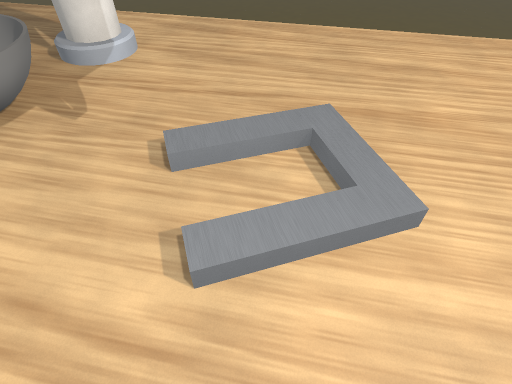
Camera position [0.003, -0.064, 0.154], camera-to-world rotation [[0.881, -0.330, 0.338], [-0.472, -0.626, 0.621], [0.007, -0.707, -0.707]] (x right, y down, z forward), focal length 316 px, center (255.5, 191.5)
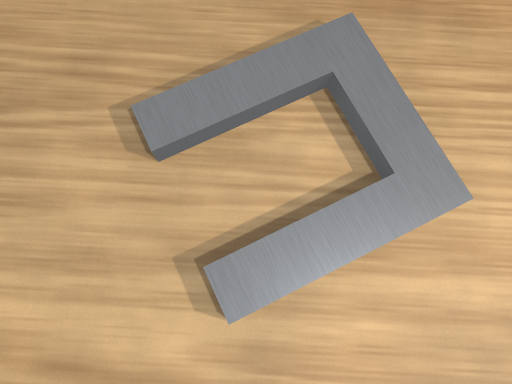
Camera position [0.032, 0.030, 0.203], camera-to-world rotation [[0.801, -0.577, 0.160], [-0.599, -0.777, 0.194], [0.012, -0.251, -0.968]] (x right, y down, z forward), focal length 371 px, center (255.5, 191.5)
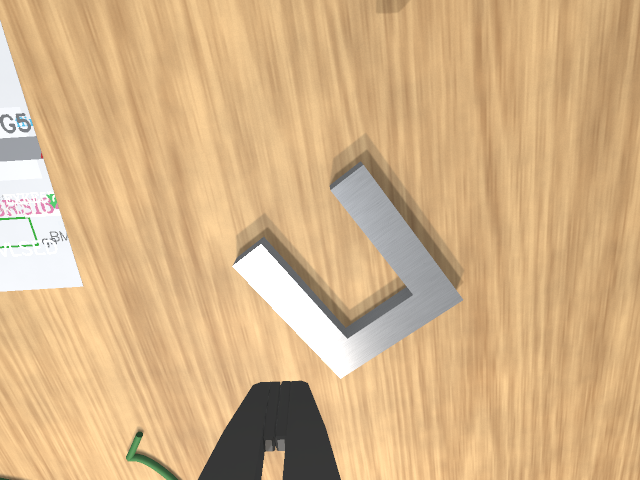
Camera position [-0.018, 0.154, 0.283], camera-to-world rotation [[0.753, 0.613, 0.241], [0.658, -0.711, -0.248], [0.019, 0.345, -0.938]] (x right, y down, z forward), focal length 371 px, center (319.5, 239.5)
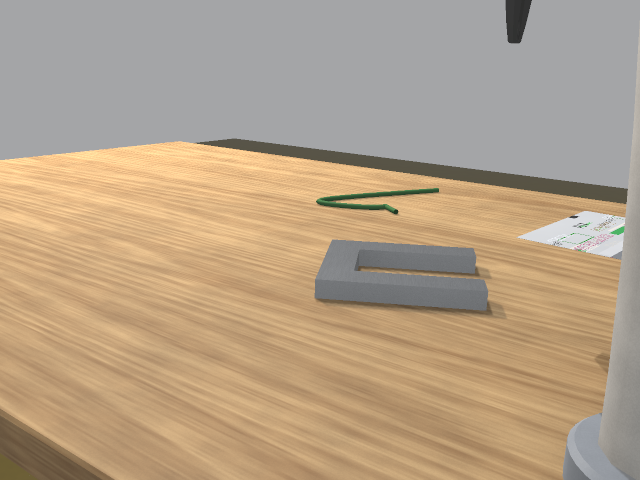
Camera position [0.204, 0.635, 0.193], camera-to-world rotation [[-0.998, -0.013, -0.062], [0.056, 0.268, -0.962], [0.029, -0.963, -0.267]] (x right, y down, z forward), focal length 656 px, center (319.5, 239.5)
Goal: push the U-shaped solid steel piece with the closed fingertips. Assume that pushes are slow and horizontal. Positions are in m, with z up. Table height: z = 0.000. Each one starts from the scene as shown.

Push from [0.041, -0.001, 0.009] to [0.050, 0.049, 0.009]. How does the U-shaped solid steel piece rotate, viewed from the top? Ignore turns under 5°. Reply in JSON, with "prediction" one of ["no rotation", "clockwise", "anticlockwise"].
{"prediction": "clockwise"}

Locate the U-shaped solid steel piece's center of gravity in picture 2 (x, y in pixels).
[312, 148]

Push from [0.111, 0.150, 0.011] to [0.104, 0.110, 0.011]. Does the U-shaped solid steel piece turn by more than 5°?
No

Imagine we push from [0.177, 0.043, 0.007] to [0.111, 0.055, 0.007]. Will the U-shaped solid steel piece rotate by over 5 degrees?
Yes.

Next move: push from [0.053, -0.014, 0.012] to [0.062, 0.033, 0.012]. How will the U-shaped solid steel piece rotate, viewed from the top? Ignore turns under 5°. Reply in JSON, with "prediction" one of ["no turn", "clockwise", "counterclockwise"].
{"prediction": "clockwise"}
